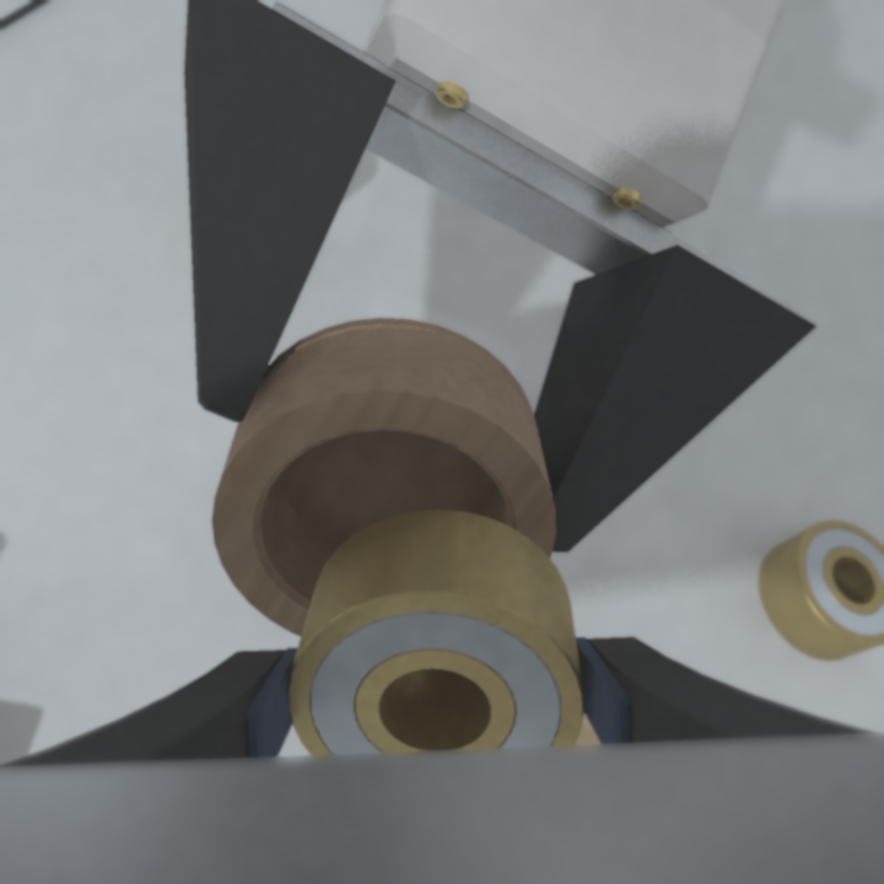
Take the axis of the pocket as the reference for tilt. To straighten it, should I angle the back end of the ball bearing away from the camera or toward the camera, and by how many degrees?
Away from the camera, 7 degrees
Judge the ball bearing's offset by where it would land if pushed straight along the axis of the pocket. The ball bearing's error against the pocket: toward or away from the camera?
Away
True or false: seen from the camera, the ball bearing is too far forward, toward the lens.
False
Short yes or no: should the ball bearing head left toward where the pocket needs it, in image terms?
Yes
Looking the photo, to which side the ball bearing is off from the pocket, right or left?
Right
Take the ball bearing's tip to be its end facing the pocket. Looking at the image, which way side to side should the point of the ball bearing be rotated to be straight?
Left
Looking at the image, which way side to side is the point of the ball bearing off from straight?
Right
